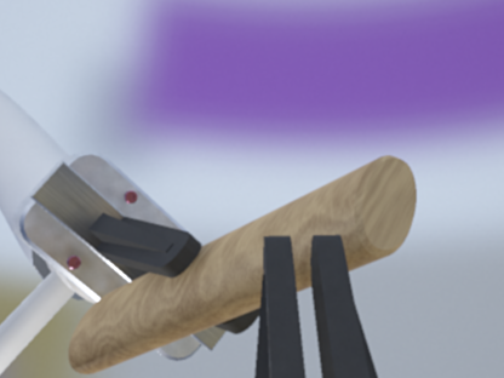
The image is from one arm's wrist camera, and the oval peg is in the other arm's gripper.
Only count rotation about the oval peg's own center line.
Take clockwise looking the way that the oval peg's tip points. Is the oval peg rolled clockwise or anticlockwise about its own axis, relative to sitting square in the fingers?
Anticlockwise

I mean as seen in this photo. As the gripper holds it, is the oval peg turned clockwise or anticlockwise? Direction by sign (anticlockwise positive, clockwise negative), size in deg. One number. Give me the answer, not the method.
-13

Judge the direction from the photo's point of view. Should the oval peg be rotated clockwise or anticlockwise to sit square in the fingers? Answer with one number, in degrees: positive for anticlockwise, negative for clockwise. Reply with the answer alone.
+13
